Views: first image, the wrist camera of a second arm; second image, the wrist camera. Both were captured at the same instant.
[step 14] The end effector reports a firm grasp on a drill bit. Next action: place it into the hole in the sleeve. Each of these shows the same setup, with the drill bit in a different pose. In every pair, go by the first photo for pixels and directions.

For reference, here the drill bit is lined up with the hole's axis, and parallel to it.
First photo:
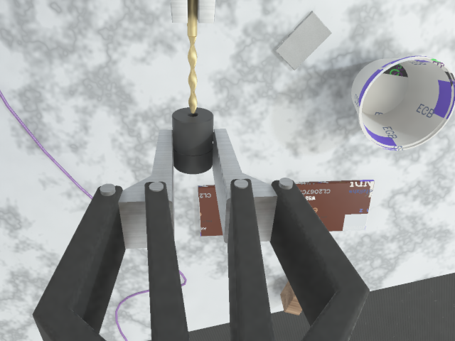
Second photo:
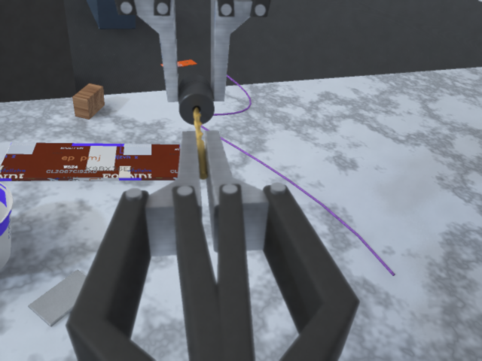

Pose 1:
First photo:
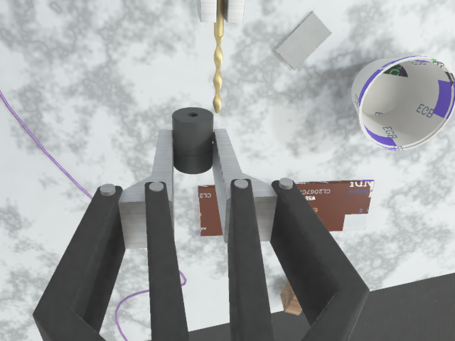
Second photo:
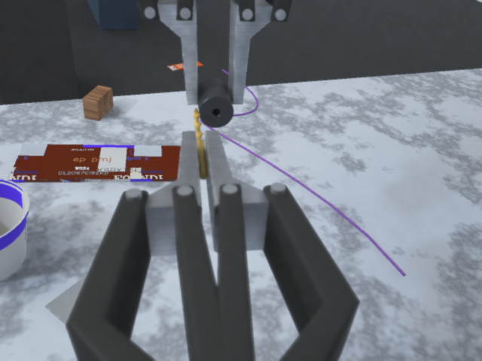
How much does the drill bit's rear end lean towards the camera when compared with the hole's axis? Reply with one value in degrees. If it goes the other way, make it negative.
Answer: 0
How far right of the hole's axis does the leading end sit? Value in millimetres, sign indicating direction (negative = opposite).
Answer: 9.9
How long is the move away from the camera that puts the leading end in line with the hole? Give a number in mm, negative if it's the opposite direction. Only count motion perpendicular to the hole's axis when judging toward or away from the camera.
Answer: 1.1
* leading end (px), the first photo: (216, 111)
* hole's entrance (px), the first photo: (192, 114)
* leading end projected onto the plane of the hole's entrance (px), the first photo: (216, 115)

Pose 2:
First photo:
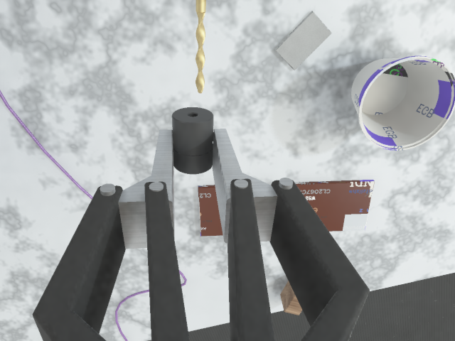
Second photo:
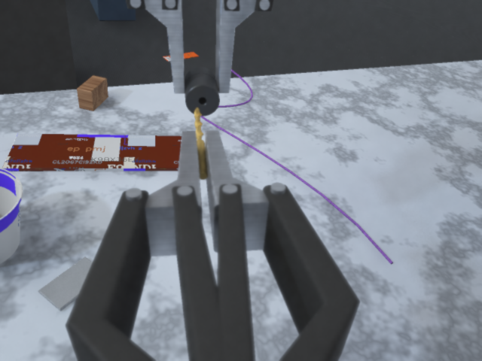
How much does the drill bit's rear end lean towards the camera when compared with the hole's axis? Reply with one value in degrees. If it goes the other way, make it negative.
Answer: 1
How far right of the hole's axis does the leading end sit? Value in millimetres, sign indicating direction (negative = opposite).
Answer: 2.9
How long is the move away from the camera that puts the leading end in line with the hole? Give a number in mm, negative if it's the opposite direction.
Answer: -0.6
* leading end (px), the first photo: (199, 91)
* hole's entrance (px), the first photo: (192, 114)
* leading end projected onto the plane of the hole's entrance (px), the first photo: (199, 114)

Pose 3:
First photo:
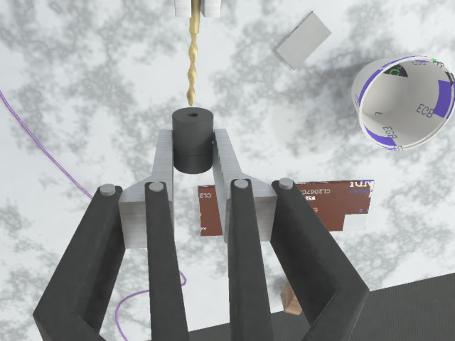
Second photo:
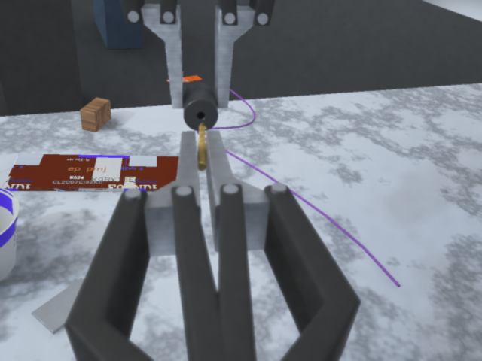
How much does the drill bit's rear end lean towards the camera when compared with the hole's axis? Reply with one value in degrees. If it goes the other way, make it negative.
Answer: 9
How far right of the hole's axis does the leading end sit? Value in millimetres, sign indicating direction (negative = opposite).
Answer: -1.0
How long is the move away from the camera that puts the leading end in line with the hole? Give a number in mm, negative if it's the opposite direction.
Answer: -3.6
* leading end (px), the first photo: (190, 103)
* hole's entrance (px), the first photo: (192, 114)
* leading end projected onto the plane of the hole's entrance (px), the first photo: (190, 111)
